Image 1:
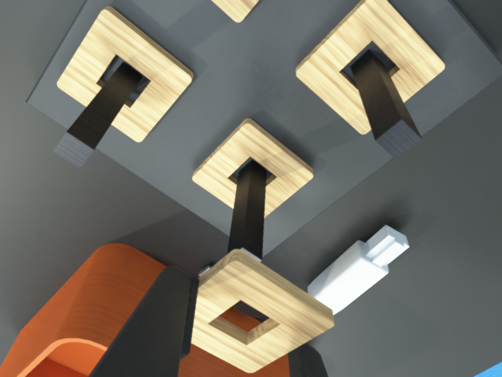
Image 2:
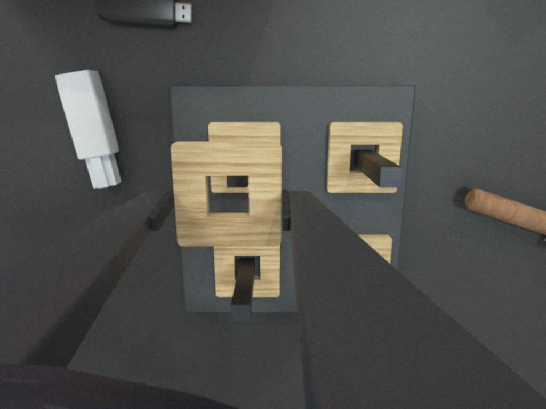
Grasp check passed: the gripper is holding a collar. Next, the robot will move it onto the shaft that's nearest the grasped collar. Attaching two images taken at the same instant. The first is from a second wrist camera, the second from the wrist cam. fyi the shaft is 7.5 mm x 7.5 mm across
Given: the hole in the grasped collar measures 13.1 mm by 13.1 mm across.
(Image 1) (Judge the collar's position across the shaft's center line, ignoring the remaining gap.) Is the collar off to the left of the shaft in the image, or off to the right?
It's off to the right.
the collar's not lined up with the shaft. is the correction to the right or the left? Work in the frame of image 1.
to the left
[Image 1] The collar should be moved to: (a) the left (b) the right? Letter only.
a
